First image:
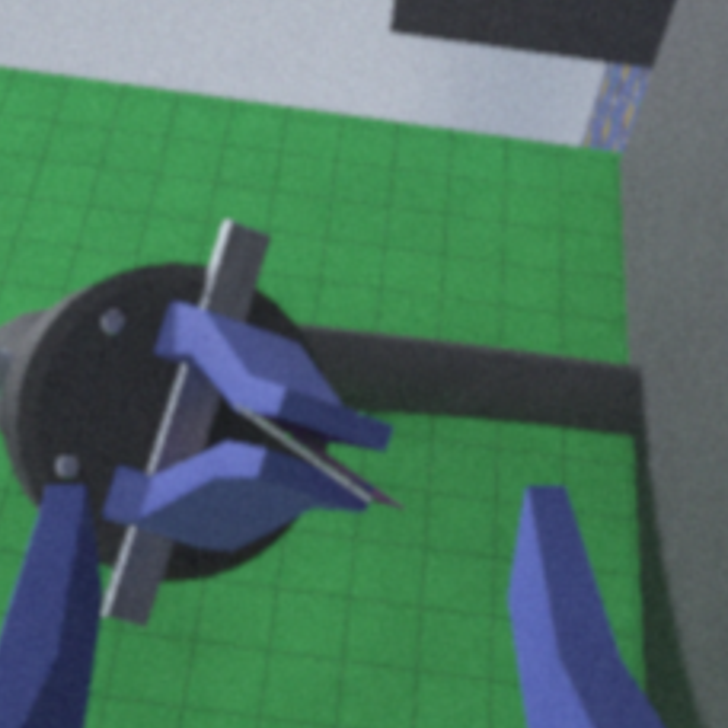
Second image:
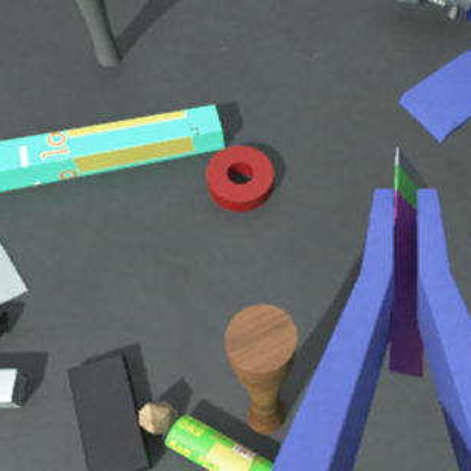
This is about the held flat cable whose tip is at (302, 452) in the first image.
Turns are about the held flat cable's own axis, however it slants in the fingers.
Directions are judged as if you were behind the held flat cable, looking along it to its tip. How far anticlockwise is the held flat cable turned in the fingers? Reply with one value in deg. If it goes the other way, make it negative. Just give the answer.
18
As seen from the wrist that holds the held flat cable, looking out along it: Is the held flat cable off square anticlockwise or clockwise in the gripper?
Anticlockwise
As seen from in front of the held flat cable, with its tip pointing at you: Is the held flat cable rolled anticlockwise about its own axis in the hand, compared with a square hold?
No
